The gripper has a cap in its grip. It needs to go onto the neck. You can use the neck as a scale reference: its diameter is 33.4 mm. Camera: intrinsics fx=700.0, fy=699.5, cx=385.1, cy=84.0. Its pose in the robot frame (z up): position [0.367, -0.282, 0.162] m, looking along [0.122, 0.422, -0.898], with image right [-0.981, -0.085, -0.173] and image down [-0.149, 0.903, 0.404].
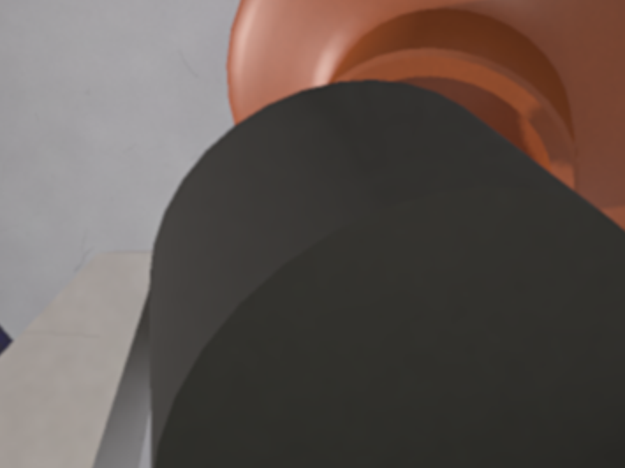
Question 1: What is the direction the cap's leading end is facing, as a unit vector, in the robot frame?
[0.46, 0.15, -0.88]

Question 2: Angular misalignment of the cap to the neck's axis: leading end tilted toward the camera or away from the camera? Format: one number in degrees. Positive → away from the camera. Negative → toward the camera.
13

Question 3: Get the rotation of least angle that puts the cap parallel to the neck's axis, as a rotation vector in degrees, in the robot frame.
[-9, 27, 0]

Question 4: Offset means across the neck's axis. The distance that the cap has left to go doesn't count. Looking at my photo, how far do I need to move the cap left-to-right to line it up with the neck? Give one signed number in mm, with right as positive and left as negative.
+6.1 mm

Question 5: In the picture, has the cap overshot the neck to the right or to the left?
It has overshot to the left.

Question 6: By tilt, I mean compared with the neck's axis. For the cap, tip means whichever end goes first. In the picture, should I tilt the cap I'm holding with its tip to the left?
No

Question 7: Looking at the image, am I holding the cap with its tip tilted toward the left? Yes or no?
Yes

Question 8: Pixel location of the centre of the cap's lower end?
(351, 262)

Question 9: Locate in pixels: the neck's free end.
(433, 183)

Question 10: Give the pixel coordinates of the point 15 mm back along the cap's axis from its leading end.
(402, 360)

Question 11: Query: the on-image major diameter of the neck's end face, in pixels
274 px

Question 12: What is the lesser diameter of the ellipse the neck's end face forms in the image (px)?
231 px

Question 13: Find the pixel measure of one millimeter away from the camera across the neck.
7.2

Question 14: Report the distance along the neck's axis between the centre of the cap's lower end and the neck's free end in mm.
16.0 mm

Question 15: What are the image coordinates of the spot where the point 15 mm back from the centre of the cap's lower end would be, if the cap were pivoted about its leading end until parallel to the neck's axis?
(310, 382)

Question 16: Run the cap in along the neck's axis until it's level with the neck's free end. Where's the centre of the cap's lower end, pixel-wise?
(380, 177)
